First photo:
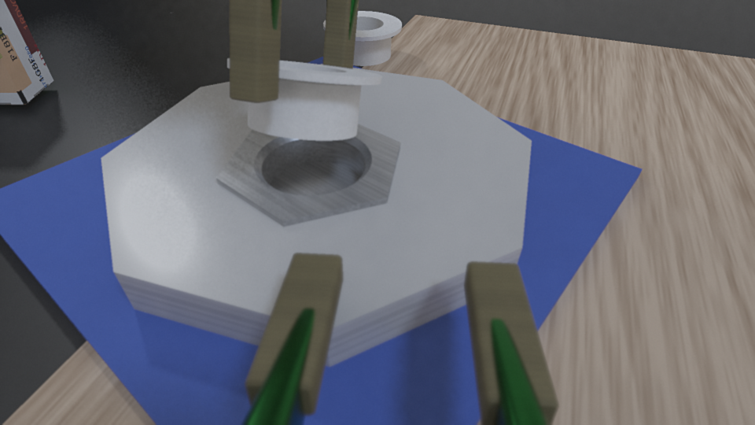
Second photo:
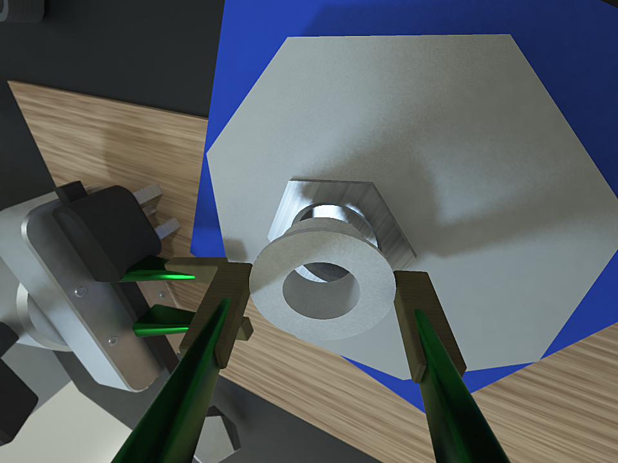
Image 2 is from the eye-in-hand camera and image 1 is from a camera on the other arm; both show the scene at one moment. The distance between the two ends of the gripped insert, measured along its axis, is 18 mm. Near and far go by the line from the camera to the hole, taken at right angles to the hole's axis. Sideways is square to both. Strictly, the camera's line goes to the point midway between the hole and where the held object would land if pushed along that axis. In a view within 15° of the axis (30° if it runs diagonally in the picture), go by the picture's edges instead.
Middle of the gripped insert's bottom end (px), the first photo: (303, 128)
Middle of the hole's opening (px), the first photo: (313, 159)
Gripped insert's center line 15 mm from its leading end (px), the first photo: (306, 76)
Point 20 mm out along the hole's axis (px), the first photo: (307, 100)
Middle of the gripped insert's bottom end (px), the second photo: (322, 257)
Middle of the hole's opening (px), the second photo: (333, 246)
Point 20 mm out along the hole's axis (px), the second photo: (311, 279)
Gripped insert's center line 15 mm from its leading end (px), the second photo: (321, 286)
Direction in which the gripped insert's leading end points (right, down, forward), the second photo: [0.08, -0.54, 0.83]
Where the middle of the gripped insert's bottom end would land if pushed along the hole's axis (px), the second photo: (333, 241)
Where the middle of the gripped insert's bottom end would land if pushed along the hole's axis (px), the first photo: (306, 157)

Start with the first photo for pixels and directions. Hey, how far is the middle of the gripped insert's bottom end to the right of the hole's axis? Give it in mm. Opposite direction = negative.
-2.1

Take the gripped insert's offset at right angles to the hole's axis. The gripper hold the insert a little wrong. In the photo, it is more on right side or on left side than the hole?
Left side

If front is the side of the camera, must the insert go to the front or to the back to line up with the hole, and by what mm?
To the front, 1.1 mm.

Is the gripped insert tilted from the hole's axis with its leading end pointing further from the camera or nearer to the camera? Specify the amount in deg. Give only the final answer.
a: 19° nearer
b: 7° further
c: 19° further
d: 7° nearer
a

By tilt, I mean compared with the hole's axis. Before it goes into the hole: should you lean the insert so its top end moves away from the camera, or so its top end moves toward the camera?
toward

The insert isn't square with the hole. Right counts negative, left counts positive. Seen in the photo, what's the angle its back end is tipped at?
-9°

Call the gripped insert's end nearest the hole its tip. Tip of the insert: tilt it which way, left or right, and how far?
9° to the right

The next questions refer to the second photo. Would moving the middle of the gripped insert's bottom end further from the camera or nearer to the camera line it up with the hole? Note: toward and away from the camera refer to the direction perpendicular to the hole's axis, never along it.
Further

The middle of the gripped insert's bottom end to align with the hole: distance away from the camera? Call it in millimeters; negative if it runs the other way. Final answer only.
2.1
